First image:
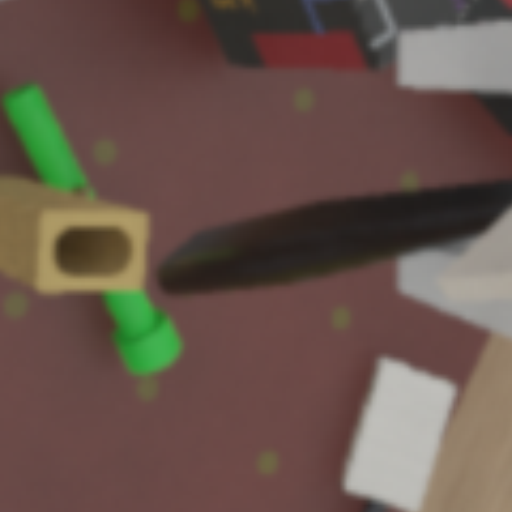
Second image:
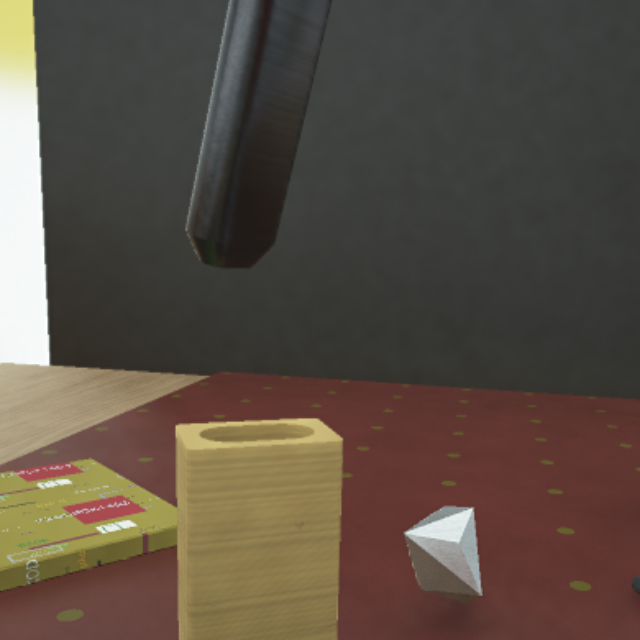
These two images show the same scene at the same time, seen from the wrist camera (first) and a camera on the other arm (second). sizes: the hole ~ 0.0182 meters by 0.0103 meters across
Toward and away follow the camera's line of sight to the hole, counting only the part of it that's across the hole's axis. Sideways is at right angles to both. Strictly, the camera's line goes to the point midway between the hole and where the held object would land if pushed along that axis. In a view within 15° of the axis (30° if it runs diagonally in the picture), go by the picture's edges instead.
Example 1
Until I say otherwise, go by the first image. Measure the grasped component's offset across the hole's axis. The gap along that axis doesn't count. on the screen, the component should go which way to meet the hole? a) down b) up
a

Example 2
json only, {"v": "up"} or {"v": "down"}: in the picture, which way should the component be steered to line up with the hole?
{"v": "down"}

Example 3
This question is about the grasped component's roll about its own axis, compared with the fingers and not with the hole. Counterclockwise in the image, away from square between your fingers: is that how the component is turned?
Yes

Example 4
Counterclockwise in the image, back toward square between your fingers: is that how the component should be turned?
No

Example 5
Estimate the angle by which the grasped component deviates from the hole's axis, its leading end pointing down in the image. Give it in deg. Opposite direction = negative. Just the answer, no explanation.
9.9

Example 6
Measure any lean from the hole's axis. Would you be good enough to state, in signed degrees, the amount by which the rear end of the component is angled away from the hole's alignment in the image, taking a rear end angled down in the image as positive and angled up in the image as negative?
-9.9°

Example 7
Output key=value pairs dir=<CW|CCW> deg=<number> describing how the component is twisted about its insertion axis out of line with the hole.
dir=CCW deg=36.6

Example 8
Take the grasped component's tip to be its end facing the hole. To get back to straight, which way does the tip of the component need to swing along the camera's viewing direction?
Toward the camera

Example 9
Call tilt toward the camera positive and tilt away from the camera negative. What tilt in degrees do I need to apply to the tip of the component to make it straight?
+13.1°

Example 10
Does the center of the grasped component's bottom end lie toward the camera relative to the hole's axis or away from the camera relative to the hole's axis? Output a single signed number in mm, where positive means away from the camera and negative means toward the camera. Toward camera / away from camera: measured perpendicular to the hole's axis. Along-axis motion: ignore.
4.6

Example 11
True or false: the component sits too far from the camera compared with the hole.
True
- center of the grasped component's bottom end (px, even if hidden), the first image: [183, 264]
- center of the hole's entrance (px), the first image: [93, 251]
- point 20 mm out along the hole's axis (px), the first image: [140, 268]
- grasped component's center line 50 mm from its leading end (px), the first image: [310, 241]
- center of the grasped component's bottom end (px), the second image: [226, 263]
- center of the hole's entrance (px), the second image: [258, 432]
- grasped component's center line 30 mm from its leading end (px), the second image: [272, 49]
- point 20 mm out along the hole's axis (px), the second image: [259, 307]
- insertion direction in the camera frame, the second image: [-0.05, 0.98, 0.19]
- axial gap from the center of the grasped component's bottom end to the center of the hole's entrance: 26.6 mm
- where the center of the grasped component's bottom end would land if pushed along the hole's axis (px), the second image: [226, 437]
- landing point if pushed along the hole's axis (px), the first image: [117, 241]

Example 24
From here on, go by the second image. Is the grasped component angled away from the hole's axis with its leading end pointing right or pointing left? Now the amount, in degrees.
left, 11.7°

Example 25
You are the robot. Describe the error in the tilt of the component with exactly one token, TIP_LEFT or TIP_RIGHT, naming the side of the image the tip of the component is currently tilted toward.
TIP_LEFT
